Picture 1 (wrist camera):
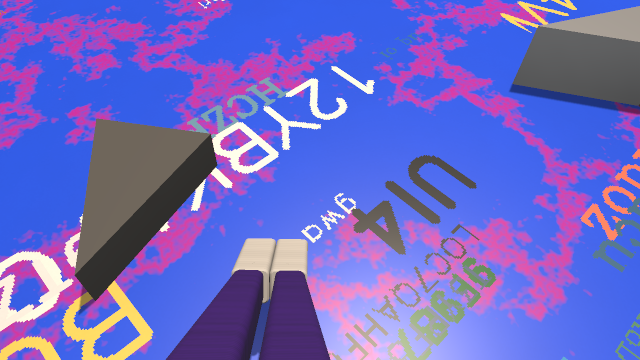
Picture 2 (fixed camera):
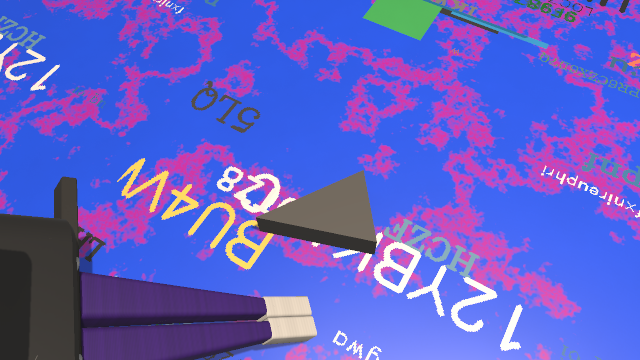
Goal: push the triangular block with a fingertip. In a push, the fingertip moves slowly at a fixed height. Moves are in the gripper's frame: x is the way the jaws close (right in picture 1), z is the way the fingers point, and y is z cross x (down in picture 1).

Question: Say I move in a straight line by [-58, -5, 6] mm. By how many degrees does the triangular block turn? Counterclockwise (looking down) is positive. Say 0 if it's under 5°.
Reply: -33
